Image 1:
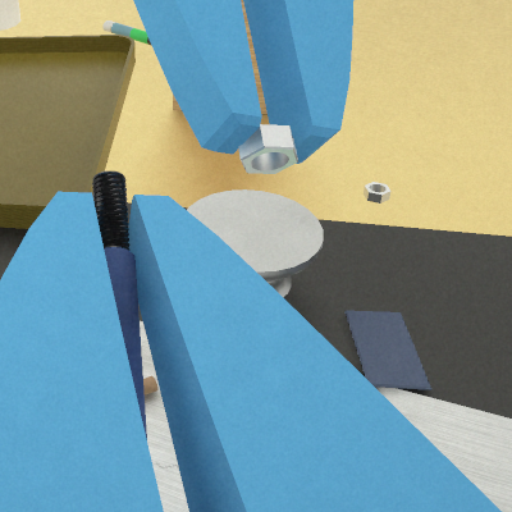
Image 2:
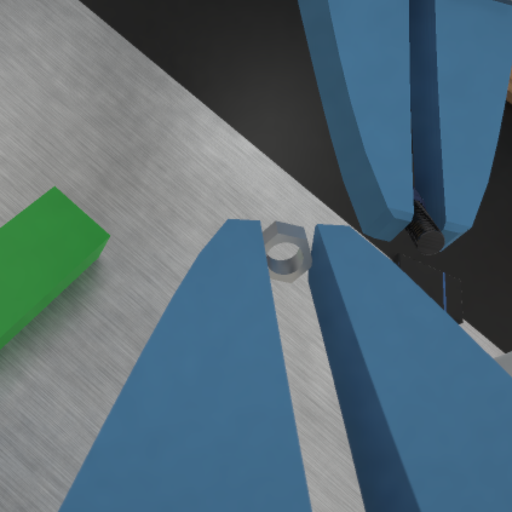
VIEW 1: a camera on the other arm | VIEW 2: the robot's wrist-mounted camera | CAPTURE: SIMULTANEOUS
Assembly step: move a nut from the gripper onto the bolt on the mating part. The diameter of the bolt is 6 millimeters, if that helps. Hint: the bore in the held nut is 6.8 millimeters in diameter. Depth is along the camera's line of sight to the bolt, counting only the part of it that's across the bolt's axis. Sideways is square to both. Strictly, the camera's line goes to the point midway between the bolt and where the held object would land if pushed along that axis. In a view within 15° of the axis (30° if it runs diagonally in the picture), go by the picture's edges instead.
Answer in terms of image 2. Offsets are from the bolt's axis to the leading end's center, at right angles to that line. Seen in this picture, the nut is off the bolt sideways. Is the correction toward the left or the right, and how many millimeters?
Toward the right, 26.6 mm
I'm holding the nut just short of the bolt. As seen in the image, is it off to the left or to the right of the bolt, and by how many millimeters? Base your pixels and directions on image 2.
To the left, 26.6 mm
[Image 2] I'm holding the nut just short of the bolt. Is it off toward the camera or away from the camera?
It's off toward the camera.
